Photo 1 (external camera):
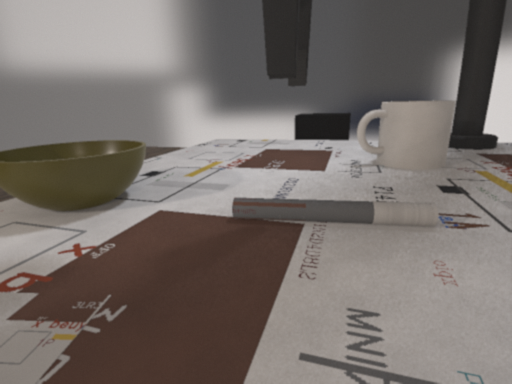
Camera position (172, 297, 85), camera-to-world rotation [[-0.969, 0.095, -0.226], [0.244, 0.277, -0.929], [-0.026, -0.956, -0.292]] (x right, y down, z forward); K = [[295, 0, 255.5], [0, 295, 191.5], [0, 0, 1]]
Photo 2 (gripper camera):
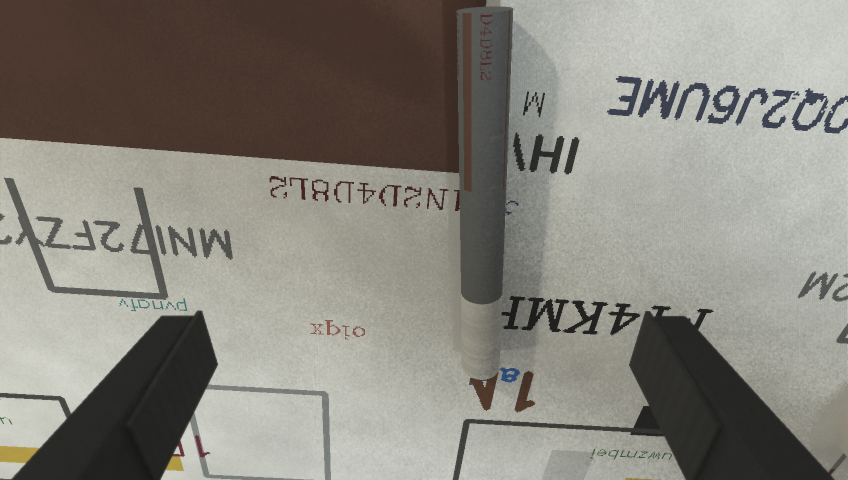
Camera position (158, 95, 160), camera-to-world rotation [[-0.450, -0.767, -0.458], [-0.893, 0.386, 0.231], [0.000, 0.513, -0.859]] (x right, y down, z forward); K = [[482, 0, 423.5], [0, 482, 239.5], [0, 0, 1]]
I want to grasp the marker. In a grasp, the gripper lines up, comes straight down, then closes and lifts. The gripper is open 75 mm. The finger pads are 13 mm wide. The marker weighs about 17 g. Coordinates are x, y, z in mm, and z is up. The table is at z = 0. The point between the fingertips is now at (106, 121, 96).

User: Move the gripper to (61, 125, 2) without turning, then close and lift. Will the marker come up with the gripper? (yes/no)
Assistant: yes
